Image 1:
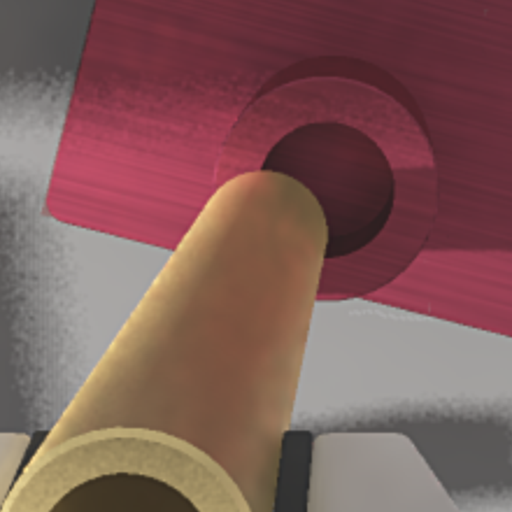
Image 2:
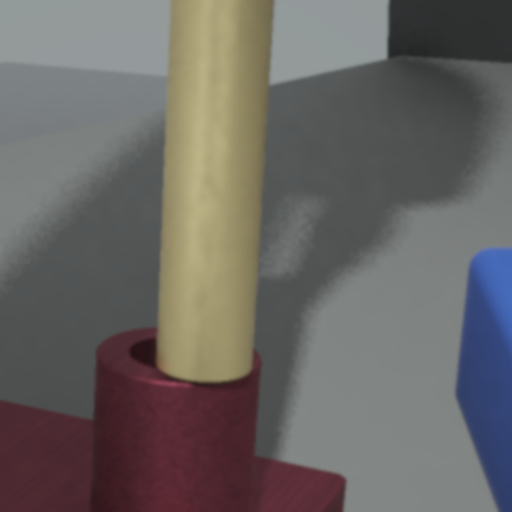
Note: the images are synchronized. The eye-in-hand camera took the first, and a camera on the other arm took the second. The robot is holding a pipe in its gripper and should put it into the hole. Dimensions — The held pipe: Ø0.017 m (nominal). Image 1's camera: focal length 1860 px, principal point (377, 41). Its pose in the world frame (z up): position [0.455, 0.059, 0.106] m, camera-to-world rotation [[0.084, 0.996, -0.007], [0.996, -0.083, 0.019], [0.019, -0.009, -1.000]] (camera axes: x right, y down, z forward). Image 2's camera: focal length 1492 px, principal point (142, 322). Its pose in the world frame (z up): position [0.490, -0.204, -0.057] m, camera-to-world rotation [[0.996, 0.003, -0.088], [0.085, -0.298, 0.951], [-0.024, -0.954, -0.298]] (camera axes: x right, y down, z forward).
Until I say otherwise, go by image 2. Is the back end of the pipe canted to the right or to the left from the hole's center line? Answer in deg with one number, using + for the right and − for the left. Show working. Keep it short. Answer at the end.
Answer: Tip at (204, 364)
50 mm back along its center line: (218, 84)
If it were straight, that would be at (221, 84)
The difference has a component of 3.2 px to the left
At about 5.99 px/mm, that's 3.2 / 5.99 = 0.5 mm
Its back end leans asin(0.5 / 50) = 1° that way, so its tip points to the right
So: -1

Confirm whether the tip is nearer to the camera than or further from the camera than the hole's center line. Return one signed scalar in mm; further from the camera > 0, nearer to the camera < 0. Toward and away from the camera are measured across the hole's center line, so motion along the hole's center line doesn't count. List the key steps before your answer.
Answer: Tip at (204, 364), hole at (178, 353)
Gap along the axis ≈ 1.5 mm
Pushed straight in, it lands at (203, 372)
Its miss has a component of 17.2 px nearer to the camera
Scale that way ≈ 1.93 px/mm
Offset = 17.2 / 1.93 = 8.9 mm
So: -8.9
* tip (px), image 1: (263, 234)
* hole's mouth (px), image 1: (326, 190)
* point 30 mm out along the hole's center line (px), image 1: (319, 226)
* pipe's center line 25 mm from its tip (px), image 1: (249, 266)
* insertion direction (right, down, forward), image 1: [0.00, -0.06, 1.00]
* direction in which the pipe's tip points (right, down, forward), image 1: [0.01, -0.05, 1.00]
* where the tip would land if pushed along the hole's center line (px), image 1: (264, 232)
